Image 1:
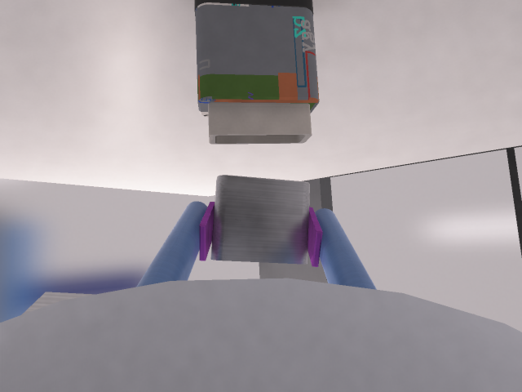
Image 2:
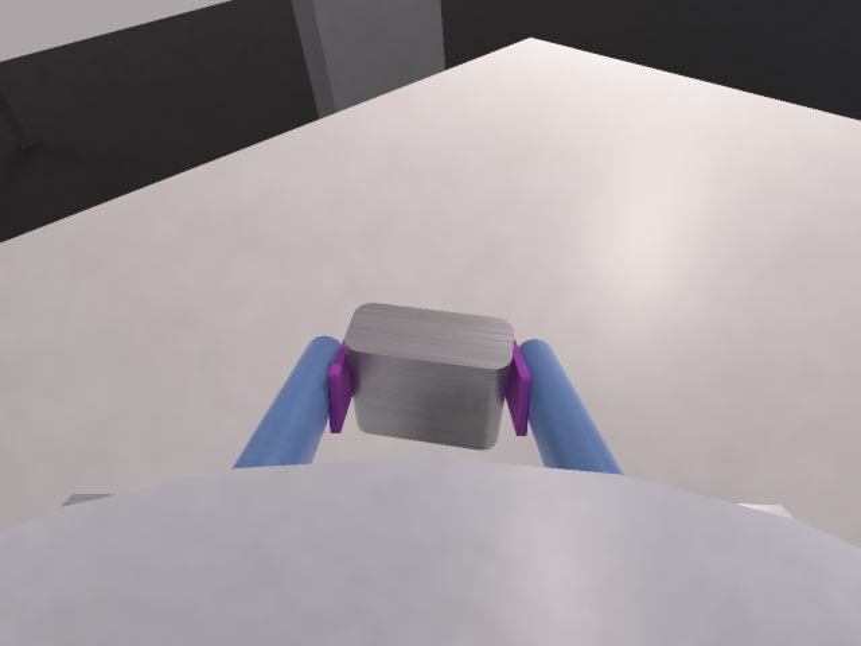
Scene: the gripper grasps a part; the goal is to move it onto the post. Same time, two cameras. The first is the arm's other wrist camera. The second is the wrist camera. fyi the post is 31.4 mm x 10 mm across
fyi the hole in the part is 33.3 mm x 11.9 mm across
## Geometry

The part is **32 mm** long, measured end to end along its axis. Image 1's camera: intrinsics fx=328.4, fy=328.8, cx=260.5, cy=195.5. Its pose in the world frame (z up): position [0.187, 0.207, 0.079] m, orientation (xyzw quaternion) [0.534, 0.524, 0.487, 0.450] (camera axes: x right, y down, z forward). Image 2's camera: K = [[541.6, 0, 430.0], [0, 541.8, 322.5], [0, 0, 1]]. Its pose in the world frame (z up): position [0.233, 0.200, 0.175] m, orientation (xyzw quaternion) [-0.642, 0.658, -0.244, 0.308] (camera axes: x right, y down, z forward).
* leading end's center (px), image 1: (262, 181)
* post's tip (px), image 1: (259, 139)
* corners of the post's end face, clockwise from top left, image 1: (208, 134), (313, 134), (304, 143), (209, 144)
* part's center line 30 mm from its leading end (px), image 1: (258, 256)
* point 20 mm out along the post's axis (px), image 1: (263, 203)
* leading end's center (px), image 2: (428, 417)
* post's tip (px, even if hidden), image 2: (435, 550)
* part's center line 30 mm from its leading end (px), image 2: (430, 339)
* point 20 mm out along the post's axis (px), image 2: (427, 509)
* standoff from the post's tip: 8.1 mm
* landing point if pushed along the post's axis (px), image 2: (431, 434)
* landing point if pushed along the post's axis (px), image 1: (261, 162)

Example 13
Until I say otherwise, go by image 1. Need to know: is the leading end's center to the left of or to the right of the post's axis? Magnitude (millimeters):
right, 0.3 mm

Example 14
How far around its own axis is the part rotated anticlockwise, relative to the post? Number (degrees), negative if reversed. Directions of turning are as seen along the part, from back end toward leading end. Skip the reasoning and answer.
-2.0

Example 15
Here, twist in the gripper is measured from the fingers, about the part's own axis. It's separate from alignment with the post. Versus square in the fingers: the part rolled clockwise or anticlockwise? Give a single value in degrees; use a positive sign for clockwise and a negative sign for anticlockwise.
8.7

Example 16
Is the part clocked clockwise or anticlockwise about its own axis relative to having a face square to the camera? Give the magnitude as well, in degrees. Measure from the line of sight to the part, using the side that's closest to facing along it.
clockwise, 9.7°

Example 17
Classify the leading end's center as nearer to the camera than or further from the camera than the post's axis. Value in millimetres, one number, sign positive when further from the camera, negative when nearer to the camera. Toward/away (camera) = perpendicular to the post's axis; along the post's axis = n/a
32.3

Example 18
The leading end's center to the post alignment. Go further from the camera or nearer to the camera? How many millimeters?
nearer, 32.3 mm

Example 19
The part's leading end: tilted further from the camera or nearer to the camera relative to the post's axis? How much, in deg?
further, 1.0°
